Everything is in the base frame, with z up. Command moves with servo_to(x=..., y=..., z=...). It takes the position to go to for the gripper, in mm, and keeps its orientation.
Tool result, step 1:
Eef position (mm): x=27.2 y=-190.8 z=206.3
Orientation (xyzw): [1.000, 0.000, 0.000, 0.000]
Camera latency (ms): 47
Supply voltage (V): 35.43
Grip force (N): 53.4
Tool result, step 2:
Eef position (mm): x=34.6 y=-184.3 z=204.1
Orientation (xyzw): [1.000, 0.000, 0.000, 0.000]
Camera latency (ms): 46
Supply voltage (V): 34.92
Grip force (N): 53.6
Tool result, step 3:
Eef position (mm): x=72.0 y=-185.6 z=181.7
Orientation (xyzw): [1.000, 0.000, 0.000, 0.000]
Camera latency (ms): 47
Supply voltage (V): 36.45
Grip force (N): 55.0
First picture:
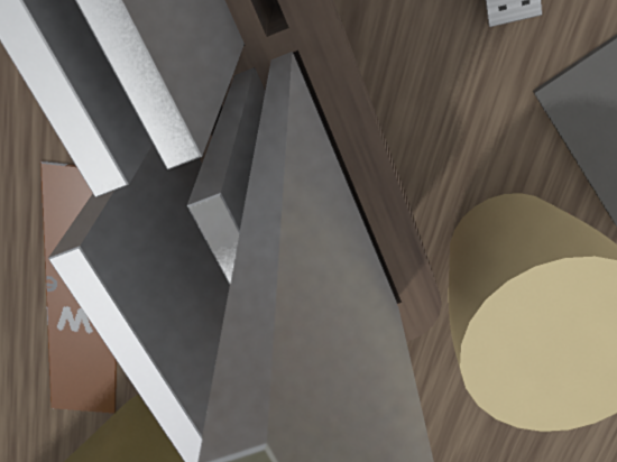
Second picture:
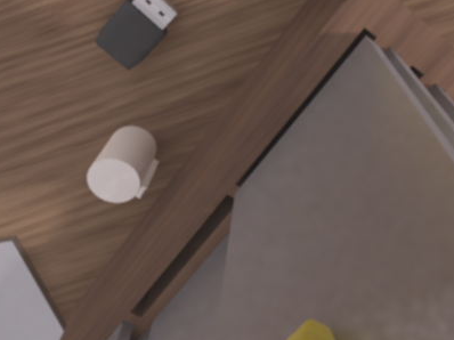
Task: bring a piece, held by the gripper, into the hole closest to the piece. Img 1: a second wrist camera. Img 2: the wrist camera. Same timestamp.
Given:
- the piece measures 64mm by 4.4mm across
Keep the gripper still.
servo_to(x=72.0, y=-185.6, z=181.7)
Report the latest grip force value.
55.0 N
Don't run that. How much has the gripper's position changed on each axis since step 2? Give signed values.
x=37.4 y=-1.3 z=-22.4
